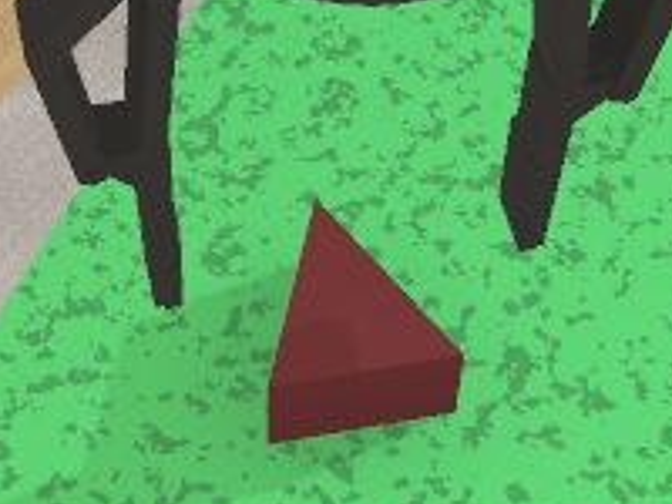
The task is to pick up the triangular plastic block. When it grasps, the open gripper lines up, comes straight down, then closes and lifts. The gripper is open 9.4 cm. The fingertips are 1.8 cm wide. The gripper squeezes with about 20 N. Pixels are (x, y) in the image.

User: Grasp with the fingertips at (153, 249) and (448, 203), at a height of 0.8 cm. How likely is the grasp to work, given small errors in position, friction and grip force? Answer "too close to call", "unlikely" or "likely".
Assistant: too close to call
